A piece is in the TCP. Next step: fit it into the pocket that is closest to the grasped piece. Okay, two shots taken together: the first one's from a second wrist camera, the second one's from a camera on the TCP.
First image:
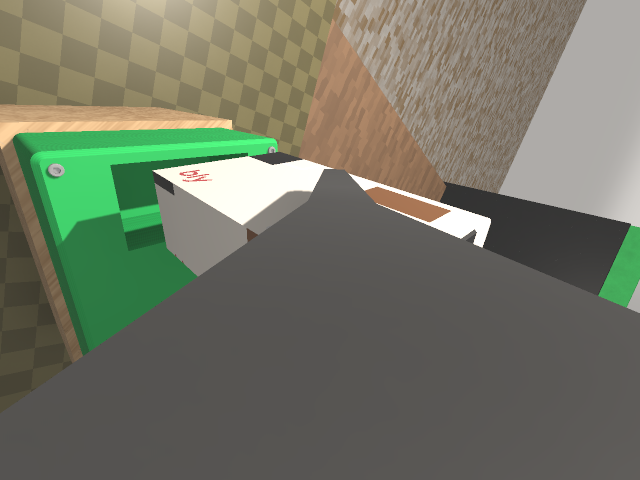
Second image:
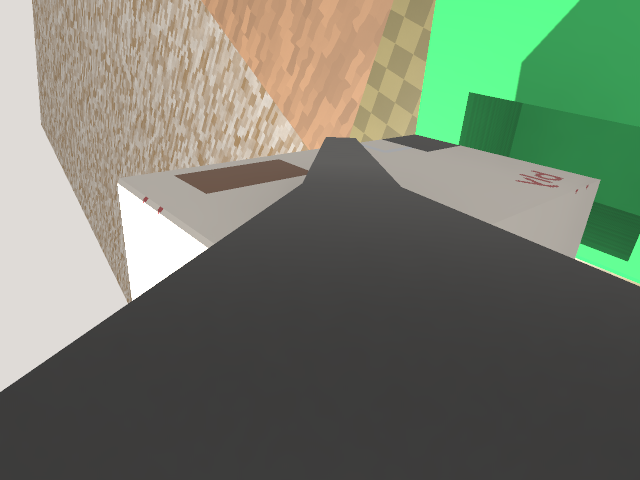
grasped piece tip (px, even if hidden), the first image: [227, 195]
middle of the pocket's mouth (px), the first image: [193, 197]
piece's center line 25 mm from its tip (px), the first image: [266, 216]
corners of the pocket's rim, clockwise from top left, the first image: [110, 164], [247, 152], [250, 220], [128, 251]
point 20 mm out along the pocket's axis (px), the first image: [216, 210]
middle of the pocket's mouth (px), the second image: [542, 170]
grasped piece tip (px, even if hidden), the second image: [484, 204]
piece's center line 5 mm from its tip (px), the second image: [474, 208]
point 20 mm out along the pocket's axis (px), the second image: [506, 184]
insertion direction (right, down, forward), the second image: [0.75, -0.27, 0.60]
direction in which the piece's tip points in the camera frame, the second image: [0.75, -0.23, 0.62]
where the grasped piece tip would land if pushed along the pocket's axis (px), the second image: [526, 187]
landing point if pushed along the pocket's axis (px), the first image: [198, 182]
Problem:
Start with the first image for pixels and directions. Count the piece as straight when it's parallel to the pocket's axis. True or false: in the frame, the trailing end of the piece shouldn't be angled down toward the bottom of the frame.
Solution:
True
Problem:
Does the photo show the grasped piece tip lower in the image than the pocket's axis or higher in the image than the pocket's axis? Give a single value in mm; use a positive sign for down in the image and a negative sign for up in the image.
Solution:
-6.8
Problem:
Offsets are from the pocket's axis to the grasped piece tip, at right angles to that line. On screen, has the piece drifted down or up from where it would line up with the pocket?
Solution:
Up
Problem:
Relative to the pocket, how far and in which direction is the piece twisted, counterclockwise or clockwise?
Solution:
It's twisted 2° counterclockwise.
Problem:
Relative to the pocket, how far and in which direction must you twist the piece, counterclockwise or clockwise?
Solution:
Twist it 2° clockwise.
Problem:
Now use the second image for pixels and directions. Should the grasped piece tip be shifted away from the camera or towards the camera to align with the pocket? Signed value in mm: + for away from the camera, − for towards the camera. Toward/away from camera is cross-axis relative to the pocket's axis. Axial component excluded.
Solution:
-6.3
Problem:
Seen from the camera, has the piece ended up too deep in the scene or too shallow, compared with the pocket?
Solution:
Too deep
